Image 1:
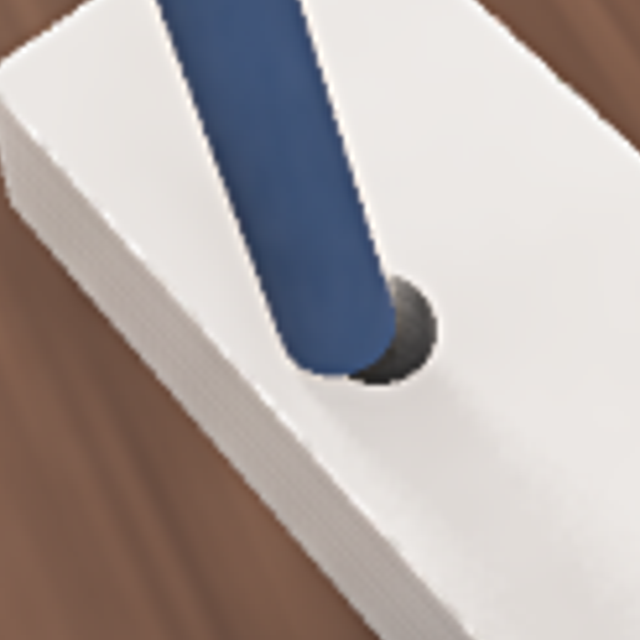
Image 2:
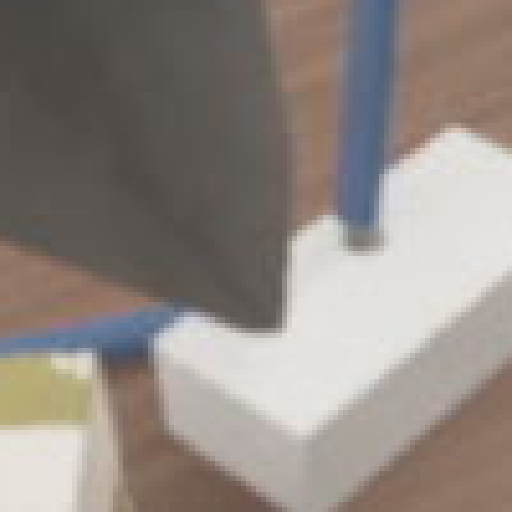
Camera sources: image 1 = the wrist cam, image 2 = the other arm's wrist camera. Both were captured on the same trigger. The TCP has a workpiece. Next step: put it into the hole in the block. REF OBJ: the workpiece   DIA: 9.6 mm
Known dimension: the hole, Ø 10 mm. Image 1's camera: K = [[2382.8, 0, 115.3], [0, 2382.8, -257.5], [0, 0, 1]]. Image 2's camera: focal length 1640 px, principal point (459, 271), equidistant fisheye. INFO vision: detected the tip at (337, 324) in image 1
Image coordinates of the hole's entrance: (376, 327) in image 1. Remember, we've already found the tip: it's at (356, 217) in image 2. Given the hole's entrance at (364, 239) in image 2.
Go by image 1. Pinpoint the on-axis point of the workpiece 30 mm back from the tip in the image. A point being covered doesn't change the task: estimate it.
(260, 94)
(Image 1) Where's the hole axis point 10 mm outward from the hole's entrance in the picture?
(376, 271)
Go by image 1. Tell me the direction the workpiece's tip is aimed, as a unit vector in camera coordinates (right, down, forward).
[0.25, 0.72, 0.65]
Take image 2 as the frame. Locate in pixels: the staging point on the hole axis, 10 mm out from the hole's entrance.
(362, 199)
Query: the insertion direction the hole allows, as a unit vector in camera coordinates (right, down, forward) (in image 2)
[0.00, 0.76, 0.65]
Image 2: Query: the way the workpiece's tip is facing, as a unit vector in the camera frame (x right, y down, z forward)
[-0.10, 0.87, 0.48]
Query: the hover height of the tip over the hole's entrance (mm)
3 mm
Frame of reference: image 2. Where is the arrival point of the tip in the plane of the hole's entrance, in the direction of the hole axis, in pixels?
(356, 229)
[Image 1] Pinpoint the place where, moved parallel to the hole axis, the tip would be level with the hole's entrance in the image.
(337, 340)
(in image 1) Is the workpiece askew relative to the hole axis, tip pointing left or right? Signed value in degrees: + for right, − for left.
10
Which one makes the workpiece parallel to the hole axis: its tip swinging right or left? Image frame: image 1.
left
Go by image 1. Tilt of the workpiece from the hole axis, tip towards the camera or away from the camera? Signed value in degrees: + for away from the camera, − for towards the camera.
-8
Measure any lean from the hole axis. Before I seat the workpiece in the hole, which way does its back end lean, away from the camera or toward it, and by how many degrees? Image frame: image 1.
Away from the camera, by 8 degrees.
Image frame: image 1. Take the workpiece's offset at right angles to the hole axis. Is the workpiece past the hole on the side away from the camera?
No
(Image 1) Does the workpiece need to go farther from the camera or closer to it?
Farther from the camera, by 1 mm.
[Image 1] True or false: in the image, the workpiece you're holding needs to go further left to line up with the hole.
False
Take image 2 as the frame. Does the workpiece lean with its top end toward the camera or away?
away
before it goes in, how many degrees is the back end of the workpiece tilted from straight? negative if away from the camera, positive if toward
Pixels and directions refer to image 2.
-11°
